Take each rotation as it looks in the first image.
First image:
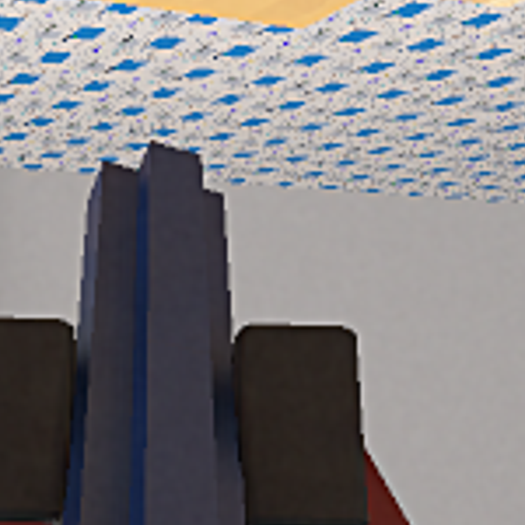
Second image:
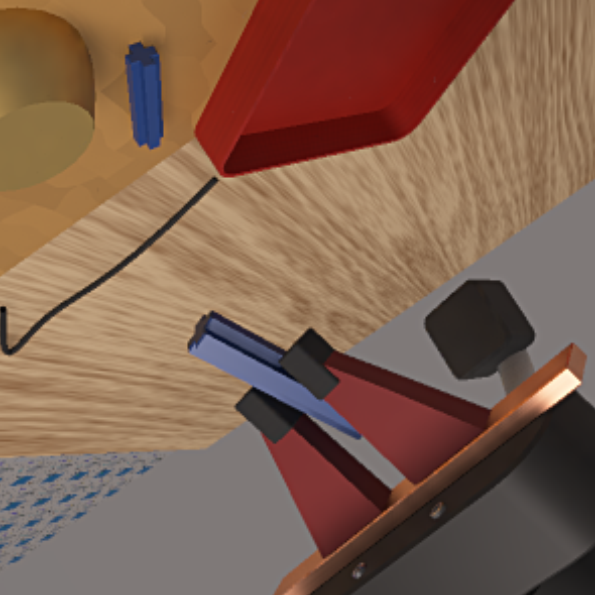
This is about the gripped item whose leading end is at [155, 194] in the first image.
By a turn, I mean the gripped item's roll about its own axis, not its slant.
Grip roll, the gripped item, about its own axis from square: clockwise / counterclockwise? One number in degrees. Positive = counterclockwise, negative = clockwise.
-17
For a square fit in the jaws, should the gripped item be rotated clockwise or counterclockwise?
counterclockwise
